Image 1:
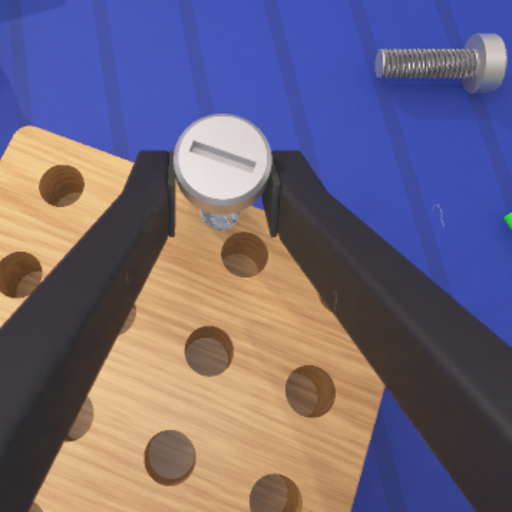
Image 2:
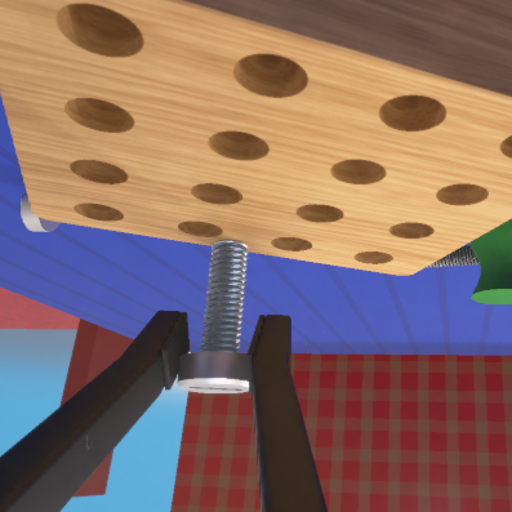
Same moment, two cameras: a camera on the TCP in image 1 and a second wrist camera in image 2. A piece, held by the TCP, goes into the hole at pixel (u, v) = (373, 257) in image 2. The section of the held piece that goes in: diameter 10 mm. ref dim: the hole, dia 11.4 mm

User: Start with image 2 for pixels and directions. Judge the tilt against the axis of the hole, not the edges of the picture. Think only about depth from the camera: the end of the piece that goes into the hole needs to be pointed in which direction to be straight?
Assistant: Toward the camera
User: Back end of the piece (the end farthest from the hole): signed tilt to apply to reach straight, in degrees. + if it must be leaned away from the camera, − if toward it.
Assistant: 2°
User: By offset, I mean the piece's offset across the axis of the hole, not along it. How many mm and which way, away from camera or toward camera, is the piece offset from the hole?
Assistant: 3.0 mm toward the camera.
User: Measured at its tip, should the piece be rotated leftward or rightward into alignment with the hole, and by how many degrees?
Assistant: Rightward, 2°
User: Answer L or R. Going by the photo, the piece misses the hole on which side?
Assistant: L
